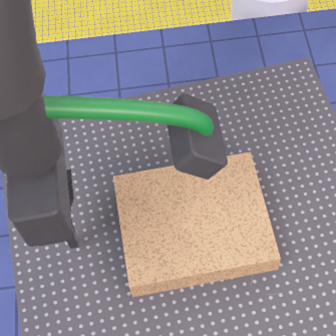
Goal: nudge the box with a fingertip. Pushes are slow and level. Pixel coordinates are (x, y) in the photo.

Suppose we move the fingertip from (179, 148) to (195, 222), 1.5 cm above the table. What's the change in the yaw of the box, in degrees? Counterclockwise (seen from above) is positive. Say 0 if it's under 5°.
0
